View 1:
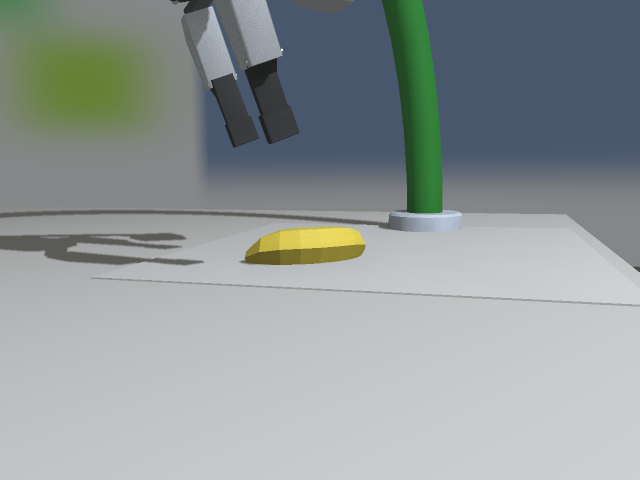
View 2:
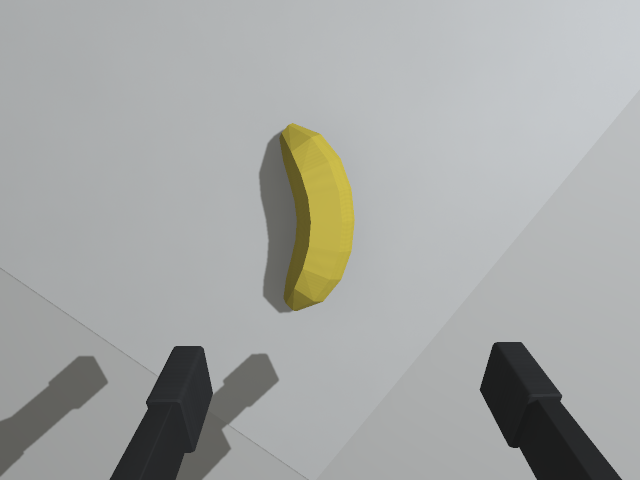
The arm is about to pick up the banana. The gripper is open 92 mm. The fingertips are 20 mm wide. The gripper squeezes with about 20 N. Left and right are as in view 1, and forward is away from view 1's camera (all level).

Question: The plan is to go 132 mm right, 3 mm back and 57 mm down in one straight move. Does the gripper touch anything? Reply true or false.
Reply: false
